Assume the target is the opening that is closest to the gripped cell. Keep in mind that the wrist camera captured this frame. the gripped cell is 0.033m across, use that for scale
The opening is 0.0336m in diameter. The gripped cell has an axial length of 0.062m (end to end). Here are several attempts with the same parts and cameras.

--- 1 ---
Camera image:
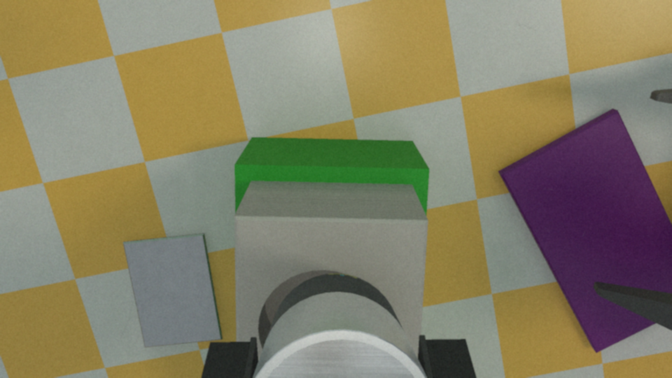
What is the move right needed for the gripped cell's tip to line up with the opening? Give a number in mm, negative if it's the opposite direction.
-3

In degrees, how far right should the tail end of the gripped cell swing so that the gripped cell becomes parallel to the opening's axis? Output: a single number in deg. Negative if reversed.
-1

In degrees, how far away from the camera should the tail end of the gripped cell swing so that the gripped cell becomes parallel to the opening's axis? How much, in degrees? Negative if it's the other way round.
14
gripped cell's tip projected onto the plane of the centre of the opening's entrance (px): (335, 330)

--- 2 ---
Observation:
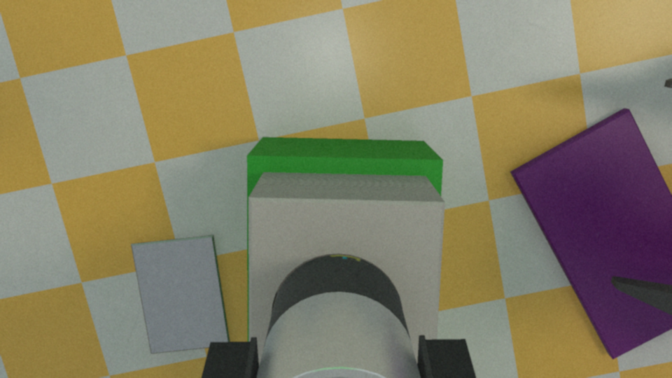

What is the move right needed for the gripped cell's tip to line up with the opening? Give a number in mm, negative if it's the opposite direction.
0

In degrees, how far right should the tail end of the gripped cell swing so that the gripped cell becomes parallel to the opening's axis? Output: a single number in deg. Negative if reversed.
0

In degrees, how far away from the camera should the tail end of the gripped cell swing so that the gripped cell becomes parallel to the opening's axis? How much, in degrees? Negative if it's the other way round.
0
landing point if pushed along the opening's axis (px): (337, 316)

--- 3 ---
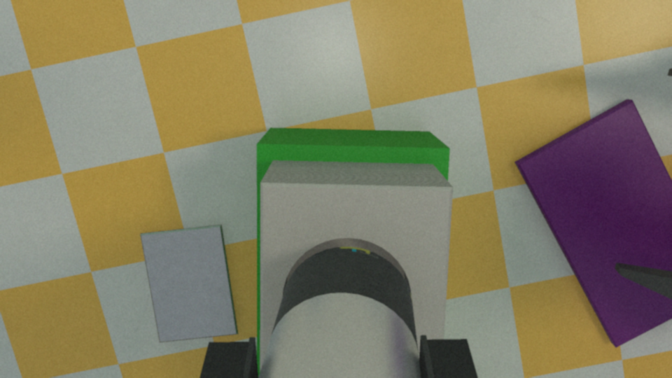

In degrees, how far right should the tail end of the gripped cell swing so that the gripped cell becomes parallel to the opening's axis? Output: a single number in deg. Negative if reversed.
4

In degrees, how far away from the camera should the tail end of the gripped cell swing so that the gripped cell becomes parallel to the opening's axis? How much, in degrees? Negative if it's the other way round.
-5
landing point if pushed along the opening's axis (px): (346, 300)
